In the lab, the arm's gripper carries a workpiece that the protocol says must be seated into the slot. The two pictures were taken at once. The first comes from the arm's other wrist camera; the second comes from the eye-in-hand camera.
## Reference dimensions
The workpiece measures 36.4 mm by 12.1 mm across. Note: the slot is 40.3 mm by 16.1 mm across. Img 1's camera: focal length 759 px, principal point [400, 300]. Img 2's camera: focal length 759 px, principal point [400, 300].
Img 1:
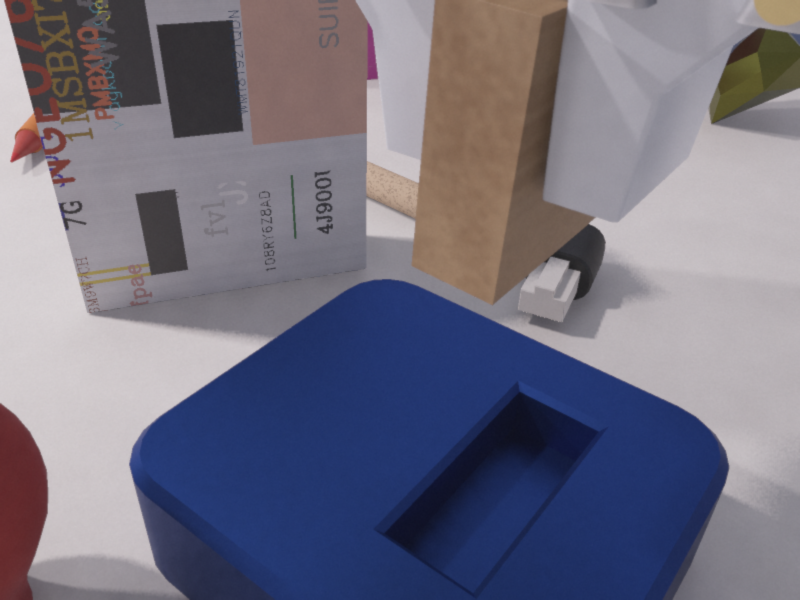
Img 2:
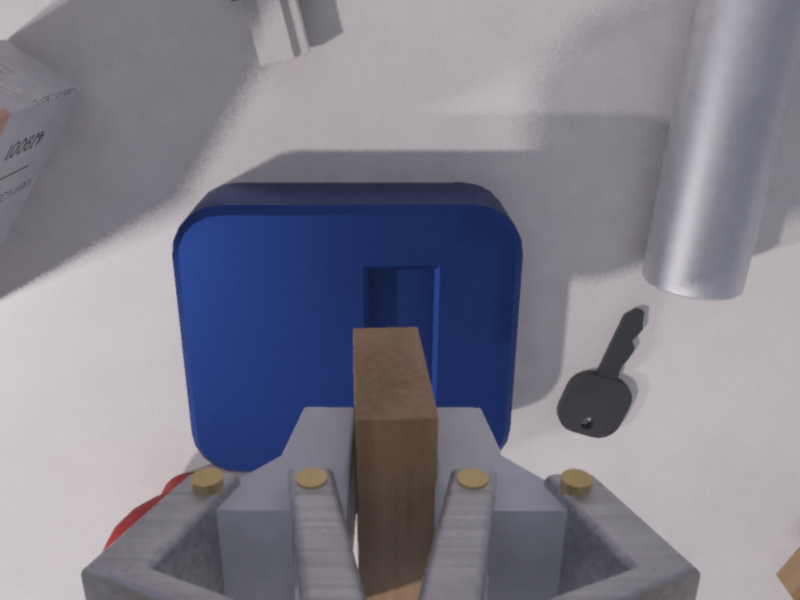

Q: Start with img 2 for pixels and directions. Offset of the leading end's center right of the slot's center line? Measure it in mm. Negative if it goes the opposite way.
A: -4.4
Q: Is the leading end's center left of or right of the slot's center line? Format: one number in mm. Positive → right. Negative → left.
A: -4.4
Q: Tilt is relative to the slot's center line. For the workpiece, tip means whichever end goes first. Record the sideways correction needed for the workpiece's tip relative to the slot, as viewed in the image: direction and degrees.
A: Right, 2.0°
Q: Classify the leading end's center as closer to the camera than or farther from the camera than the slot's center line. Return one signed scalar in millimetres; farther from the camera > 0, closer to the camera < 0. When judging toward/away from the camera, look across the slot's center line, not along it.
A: -6.0
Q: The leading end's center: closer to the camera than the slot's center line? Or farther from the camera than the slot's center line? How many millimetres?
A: 6.0 mm closer
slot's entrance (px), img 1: [500, 473]
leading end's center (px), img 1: [525, 228]
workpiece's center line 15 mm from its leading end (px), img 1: [544, 126]
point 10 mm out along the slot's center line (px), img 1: [507, 430]
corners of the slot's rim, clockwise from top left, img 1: [520, 386], [600, 426], [473, 588], [384, 528]
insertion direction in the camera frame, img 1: [-0.03, 0.81, 0.59]
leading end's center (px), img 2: [385, 412]
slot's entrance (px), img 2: [400, 346]
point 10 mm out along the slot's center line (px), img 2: [402, 365]
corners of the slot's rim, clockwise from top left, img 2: [368, 271], [435, 270], [431, 416], [369, 417]
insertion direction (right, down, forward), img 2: [-0.04, -0.37, 0.93]
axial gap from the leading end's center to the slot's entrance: 41.7 mm
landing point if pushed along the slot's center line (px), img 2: [381, 326]
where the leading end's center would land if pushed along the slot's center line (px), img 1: [493, 439]
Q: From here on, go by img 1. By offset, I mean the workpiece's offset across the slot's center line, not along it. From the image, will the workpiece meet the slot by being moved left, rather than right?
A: No
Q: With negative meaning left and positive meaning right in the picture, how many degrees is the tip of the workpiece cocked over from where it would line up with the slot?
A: -2.0°
